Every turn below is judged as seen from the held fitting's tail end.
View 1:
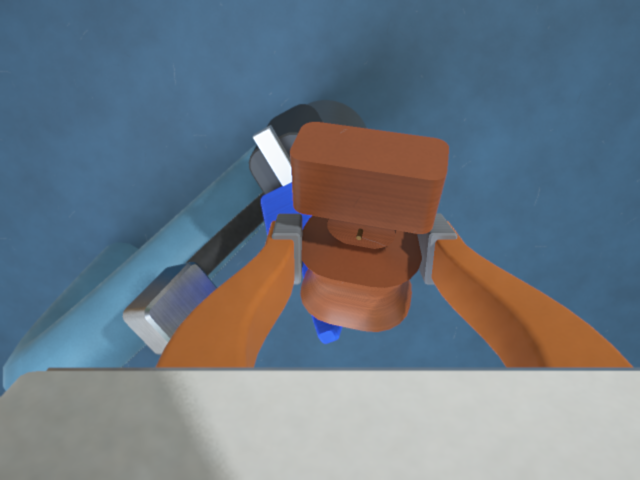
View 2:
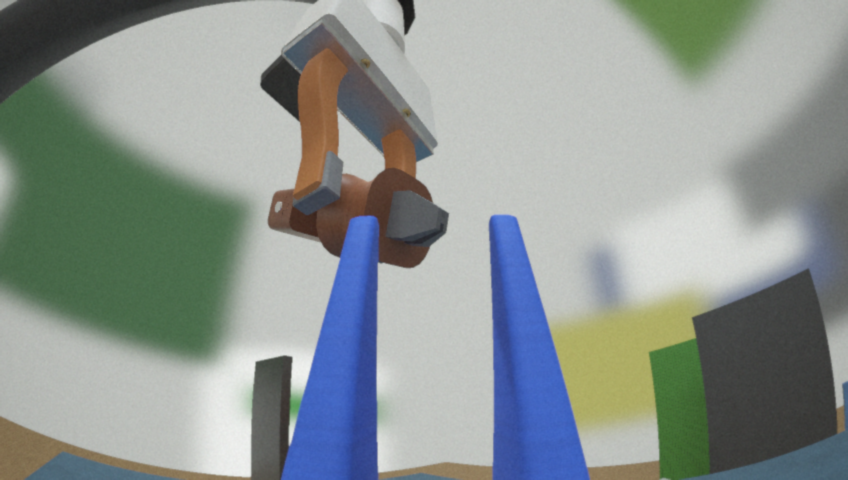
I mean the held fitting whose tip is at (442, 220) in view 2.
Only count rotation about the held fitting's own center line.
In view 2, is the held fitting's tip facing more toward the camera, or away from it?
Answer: toward

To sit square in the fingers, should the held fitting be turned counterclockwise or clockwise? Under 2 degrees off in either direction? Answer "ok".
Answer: counterclockwise
